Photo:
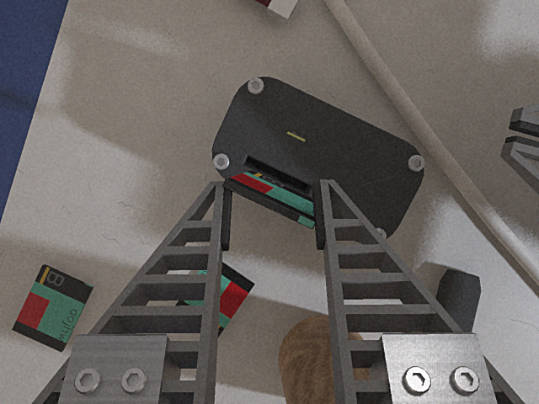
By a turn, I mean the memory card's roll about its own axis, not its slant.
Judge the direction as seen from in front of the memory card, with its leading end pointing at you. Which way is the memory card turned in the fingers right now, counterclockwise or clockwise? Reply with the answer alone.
Counterclockwise
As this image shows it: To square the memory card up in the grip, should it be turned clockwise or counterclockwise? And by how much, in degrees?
25 deg counterclockwise
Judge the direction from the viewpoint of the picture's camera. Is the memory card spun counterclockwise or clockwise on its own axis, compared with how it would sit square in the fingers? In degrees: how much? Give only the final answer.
25 deg clockwise
